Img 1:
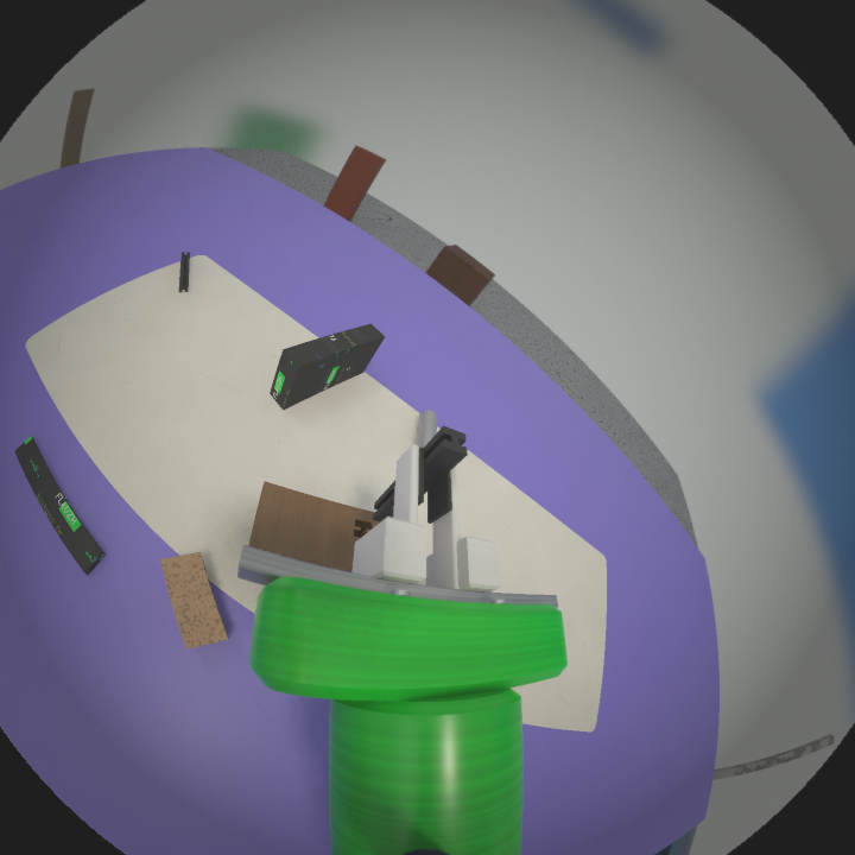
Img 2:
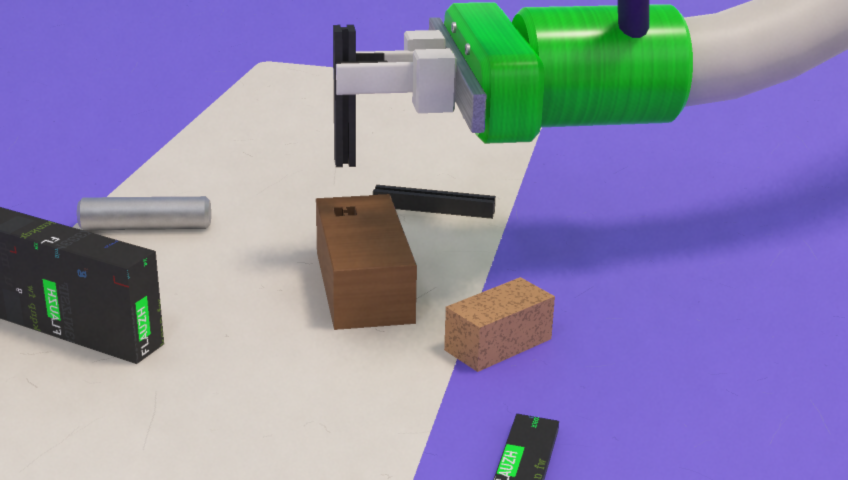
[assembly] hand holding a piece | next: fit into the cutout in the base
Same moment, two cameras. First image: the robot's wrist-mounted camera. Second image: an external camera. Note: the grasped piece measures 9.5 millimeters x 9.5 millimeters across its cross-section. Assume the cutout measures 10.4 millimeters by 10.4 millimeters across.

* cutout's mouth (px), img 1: (363, 529)
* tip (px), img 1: (382, 513)
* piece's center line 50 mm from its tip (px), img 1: (431, 464)
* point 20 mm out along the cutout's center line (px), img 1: (378, 517)
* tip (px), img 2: (344, 162)
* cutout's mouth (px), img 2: (345, 210)
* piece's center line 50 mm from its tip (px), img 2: (344, 63)
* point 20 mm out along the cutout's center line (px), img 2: (345, 172)
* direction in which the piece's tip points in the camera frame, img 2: [-0.03, 0.87, 0.49]
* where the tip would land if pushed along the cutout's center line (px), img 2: (345, 210)
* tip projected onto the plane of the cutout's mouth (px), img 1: (363, 529)
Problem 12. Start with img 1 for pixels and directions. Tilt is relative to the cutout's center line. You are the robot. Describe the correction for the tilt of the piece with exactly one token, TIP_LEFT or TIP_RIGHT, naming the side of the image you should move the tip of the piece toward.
TIP_LEFT
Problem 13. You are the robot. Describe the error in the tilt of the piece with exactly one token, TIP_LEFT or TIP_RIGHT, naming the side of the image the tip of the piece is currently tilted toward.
TIP_RIGHT
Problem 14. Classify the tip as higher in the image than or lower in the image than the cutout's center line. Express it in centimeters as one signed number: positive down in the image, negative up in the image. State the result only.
0.00
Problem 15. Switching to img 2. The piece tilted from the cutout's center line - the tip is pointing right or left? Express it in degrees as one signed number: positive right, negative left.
0
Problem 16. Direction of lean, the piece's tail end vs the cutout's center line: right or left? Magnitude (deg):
0°
